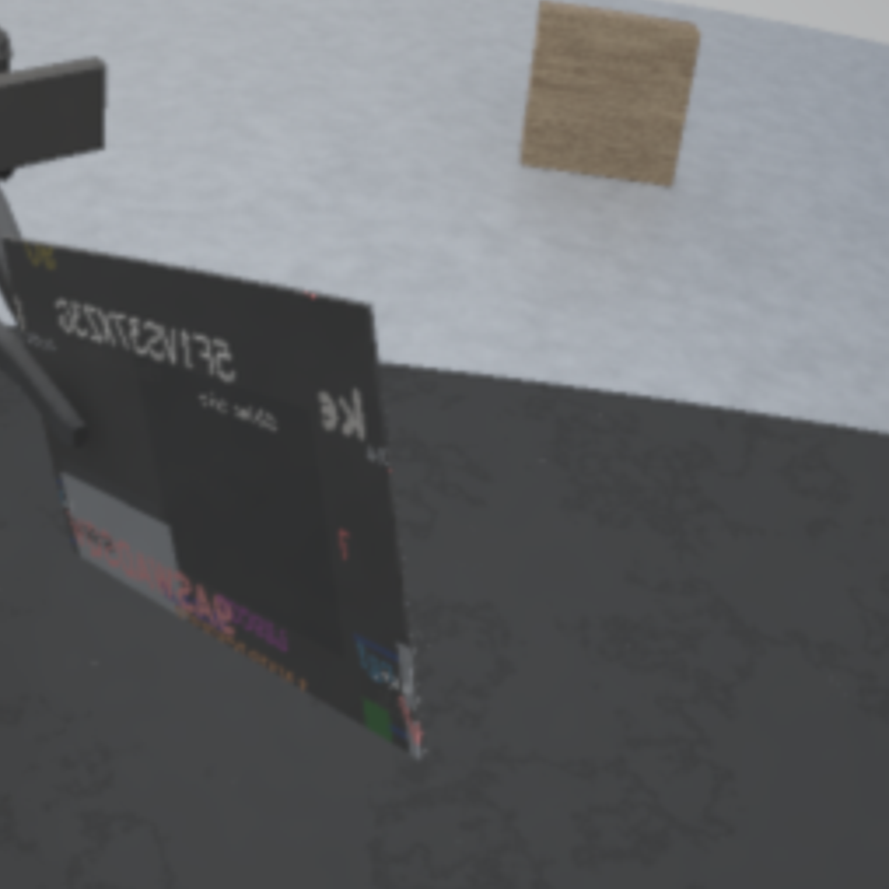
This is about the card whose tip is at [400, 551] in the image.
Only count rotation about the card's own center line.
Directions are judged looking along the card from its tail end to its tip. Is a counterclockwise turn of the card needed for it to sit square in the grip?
yes
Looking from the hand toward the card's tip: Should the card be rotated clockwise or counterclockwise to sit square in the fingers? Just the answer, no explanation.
counterclockwise
